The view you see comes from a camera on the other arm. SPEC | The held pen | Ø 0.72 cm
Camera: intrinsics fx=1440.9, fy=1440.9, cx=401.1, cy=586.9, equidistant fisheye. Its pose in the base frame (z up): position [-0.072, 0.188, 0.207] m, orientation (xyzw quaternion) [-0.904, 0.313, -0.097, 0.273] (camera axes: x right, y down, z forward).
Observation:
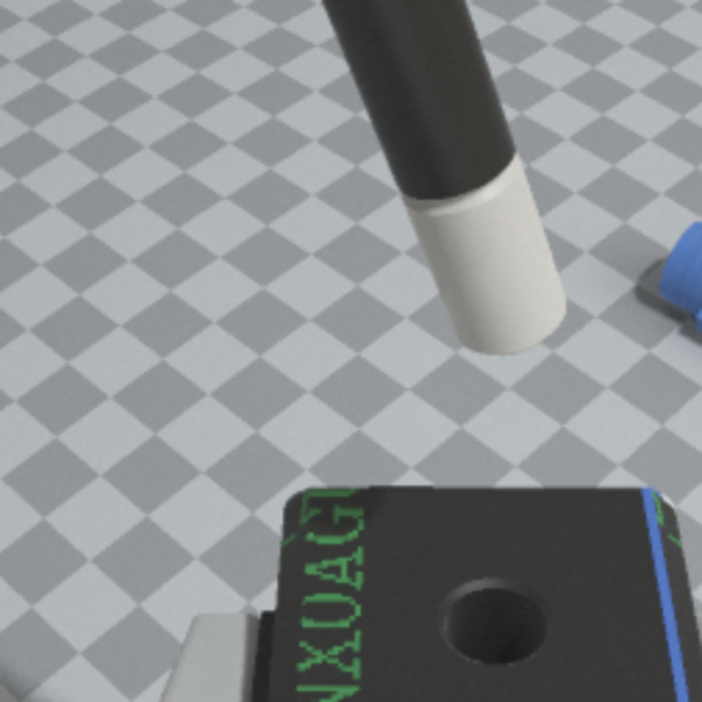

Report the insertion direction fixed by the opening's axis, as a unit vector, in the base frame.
[-0.11, -0.14, -0.98]
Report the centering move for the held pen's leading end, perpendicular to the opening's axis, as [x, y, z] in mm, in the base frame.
[0.0, -0.1, 0.0]
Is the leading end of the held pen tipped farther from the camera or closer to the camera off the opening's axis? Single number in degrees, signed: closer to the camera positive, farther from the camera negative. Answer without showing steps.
-3.6
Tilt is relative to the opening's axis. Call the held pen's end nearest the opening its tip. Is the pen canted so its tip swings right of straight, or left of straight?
Right
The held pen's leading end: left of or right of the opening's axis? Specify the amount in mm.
0.0 mm
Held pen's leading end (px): (514, 328)
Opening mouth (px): (496, 620)
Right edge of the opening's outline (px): (547, 624)
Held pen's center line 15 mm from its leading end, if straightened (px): (527, 113)
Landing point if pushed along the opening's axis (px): (495, 620)
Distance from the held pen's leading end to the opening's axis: 0.1 mm
